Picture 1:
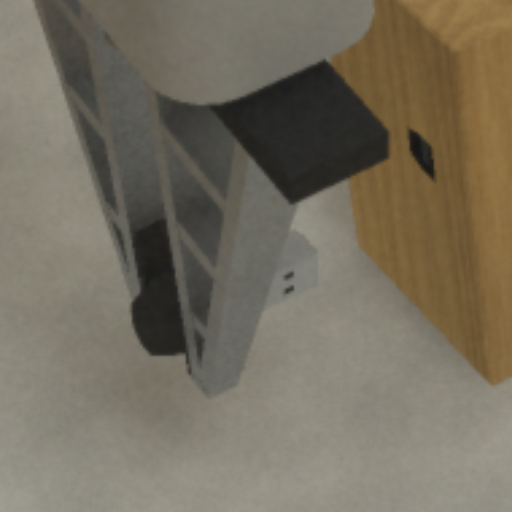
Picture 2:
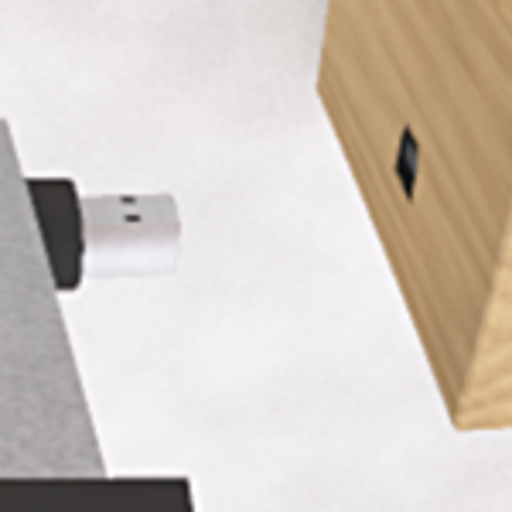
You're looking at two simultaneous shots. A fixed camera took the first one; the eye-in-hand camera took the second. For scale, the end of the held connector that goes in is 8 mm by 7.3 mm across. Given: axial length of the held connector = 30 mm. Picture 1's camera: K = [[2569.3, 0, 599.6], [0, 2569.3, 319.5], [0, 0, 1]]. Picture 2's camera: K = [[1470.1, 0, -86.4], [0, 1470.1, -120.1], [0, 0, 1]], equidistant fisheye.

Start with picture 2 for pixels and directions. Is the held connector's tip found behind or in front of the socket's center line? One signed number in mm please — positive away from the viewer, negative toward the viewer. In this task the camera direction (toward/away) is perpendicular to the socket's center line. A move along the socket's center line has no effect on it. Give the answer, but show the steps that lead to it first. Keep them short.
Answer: Picture 2: tip at (173, 230), socket at (407, 160)
Picture 1: tip at (307, 254), socket at (421, 152)
Let g be the gap along the axis, d the offset away from picture 2's camera, and s the offset downward in picture 2
s ≈ 8.6 mm
In picture 2 it looks 28.2 mm out along the axis: 0.95 g + 0.31 d - 0.01 s = 28.2
In picture 1 it looks 6.2 mm across the axis (down is positive): 0.97 d + 0.25 s = 6.2
Solving: g = 28.4 mm, d = 4.2 mm
So: 4.2
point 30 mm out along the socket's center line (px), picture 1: (269, 230)
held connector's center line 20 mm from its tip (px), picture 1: (199, 303)
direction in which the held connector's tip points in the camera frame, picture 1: [0.81, -0.40, 0.44]
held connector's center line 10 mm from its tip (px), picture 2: (92, 233)
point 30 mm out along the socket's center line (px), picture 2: (166, 159)
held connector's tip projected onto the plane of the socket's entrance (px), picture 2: (396, 230)
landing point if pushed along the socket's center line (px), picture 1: (452, 179)
